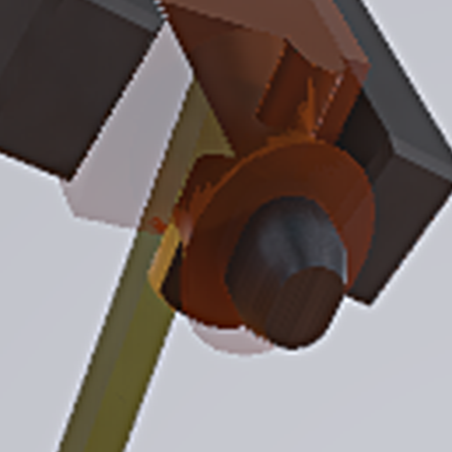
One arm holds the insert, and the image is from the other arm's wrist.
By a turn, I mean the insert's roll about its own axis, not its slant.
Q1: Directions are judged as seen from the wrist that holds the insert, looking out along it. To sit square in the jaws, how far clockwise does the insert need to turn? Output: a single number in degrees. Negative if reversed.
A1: -10.0

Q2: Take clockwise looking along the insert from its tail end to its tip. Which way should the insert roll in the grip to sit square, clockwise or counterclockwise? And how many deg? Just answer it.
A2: 10.0° counterclockwise
